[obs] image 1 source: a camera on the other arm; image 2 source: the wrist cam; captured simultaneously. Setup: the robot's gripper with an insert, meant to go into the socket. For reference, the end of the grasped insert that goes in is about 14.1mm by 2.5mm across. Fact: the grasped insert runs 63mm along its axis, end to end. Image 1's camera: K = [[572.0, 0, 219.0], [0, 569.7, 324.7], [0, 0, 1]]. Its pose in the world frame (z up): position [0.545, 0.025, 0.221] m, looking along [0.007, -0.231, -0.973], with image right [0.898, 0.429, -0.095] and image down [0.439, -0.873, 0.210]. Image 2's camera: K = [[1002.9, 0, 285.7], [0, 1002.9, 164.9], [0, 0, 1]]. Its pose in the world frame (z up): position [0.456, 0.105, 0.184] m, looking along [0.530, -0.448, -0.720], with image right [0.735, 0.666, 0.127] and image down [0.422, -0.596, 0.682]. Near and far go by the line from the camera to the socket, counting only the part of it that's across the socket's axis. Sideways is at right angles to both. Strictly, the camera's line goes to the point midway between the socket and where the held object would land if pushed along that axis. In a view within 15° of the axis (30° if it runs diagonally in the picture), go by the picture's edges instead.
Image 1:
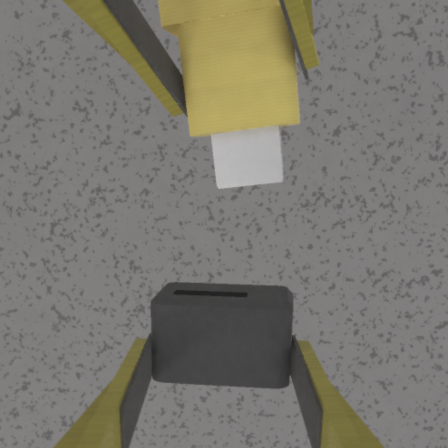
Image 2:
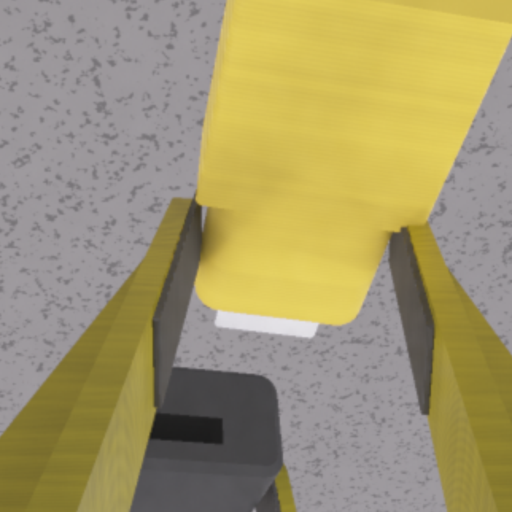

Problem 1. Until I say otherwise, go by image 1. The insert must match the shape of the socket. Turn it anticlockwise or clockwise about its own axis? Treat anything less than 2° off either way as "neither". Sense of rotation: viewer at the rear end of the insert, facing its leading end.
Anticlockwise
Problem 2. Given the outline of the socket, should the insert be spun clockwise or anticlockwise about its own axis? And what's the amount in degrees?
Anticlockwise, 6°
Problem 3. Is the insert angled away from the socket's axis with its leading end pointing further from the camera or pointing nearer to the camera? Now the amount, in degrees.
0°
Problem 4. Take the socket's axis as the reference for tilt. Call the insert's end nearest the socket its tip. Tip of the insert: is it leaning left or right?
Right.
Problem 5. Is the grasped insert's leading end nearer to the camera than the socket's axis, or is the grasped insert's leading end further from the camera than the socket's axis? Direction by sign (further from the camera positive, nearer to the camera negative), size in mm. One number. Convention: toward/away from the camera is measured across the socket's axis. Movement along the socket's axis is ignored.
3.6
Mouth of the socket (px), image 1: [210, 293]
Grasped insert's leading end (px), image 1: [250, 184]
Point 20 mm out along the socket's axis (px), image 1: [211, 199]
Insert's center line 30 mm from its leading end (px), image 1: [235, 29]
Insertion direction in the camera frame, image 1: [-0.01, 0.96, 0.29]
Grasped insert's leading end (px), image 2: [264, 324]
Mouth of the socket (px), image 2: [172, 427]
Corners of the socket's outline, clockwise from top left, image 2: [119, 409], [222, 418], [223, 444], [119, 436]
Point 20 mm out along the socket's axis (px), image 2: [205, 357]
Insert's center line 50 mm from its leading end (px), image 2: [347, 61]
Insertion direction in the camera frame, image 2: [-0.31, 0.66, 0.68]
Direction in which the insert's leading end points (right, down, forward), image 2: [-0.19, 0.67, 0.72]
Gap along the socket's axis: 22.9 mm
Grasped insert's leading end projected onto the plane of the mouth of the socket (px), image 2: [220, 405]
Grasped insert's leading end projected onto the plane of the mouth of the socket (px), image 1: [247, 290]
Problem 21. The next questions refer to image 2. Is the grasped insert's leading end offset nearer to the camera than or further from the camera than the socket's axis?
Further
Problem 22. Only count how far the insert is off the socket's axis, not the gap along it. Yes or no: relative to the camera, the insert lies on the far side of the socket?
Yes
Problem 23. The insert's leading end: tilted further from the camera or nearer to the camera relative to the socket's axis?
Further
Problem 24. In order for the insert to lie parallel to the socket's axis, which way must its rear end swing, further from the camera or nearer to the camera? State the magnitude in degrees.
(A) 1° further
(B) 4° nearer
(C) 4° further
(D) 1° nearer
C
